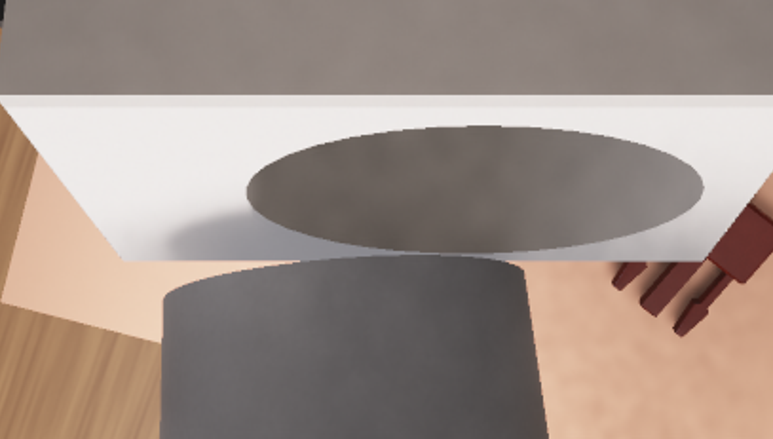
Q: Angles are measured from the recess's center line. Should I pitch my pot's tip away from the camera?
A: Yes.
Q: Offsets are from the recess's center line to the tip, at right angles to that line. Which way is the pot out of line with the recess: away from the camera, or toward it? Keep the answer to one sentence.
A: It is out of line away from the camera.
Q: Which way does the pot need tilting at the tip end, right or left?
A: Right
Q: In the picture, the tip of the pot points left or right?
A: left
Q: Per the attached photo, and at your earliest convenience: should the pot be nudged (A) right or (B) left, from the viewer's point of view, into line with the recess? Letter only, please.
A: A
